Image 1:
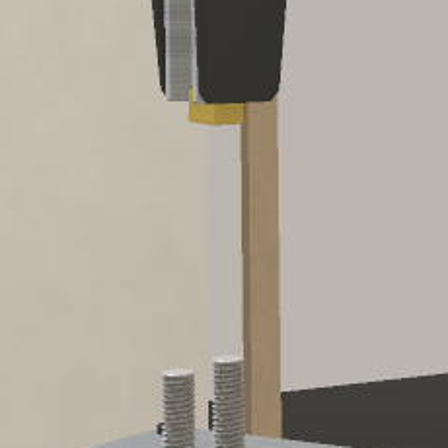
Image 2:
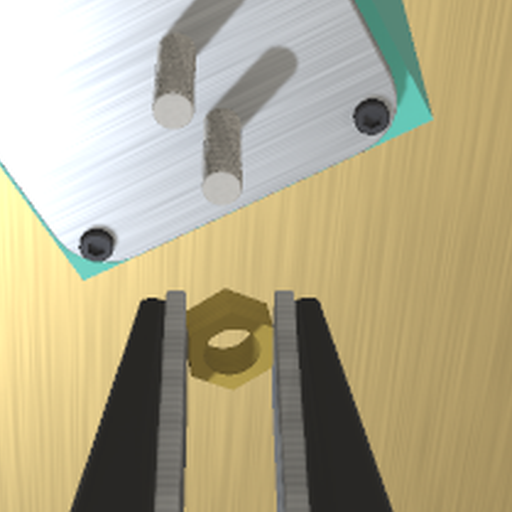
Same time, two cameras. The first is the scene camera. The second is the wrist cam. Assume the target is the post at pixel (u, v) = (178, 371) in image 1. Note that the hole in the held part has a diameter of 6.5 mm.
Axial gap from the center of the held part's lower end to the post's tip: 43.3 mm
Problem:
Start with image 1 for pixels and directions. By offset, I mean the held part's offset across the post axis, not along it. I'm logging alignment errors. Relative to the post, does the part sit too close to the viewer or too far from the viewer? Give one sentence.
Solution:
It sits too far from the viewer.
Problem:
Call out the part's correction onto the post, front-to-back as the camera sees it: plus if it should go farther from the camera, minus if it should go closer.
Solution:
-2.6 mm
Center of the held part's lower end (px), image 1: [216, 119]
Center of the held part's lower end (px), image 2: [225, 325]
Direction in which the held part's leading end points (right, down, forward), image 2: [-0.19, -0.56, 0.81]
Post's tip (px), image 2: [221, 189]
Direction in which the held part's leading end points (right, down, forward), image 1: [-0.05, 1.00, 0.08]
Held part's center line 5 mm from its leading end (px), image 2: [232, 351]
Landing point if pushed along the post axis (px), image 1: [219, 367]
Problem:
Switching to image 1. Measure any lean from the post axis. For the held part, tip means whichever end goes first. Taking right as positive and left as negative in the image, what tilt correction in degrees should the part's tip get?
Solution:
3°
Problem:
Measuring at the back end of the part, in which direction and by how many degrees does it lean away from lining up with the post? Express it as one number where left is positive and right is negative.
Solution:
-3°
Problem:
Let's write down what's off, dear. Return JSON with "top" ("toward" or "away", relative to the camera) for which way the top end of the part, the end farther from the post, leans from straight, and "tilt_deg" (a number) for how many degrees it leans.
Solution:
{"top": "toward", "tilt_deg": 8}
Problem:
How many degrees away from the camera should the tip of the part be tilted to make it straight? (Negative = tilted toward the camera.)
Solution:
-8°
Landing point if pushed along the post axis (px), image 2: [224, 142]
